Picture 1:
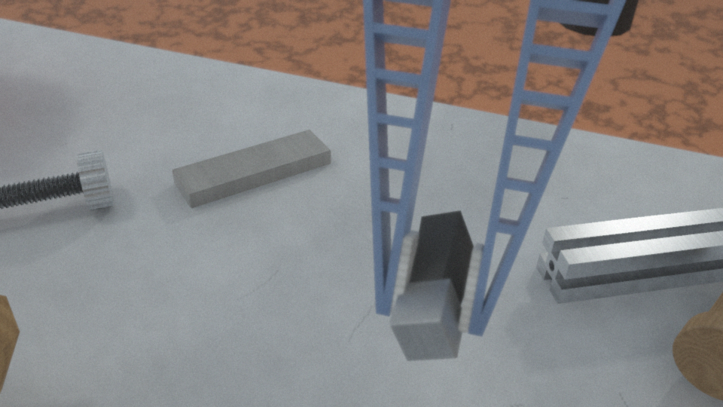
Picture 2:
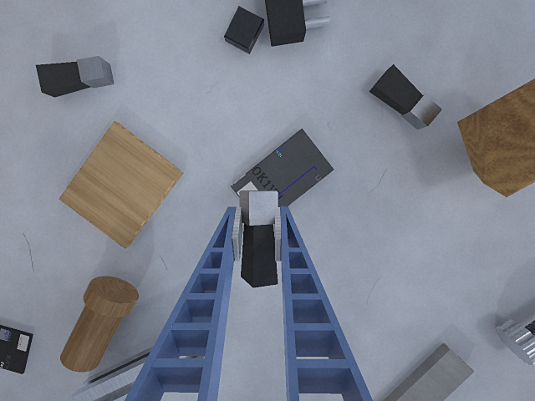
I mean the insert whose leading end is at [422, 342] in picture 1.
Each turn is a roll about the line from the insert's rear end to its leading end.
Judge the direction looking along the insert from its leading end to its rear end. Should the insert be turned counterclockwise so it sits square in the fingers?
no
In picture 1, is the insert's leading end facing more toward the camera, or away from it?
toward
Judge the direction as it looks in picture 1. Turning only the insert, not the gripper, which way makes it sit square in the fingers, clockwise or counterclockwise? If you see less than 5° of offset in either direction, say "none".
clockwise
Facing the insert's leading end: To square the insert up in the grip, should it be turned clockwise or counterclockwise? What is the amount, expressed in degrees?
24° clockwise
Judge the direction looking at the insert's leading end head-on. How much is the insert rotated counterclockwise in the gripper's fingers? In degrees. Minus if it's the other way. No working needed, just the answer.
24
